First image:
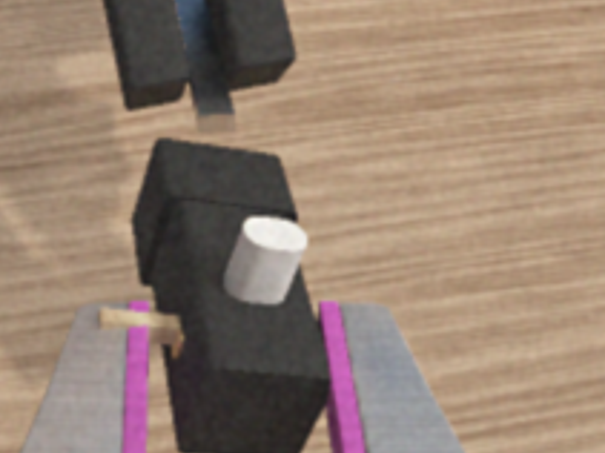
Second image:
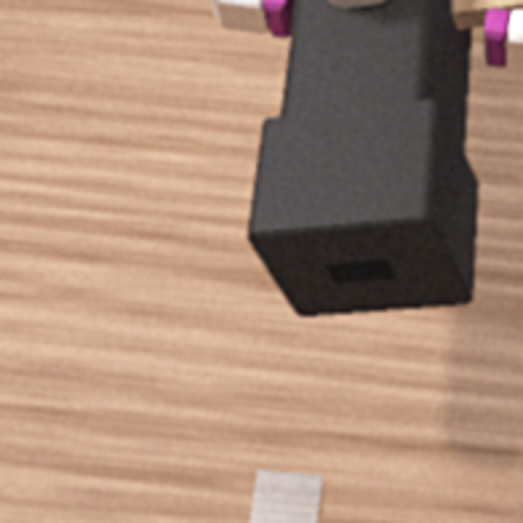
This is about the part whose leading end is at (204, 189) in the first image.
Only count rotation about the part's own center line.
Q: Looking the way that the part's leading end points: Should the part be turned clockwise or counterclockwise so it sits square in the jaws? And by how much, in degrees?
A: 15° counterclockwise

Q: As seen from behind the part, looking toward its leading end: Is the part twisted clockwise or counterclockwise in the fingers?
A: clockwise

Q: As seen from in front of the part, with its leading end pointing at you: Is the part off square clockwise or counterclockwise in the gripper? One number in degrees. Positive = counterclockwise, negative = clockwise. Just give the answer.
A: 15

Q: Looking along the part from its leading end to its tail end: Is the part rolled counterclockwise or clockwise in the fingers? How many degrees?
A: 15° counterclockwise
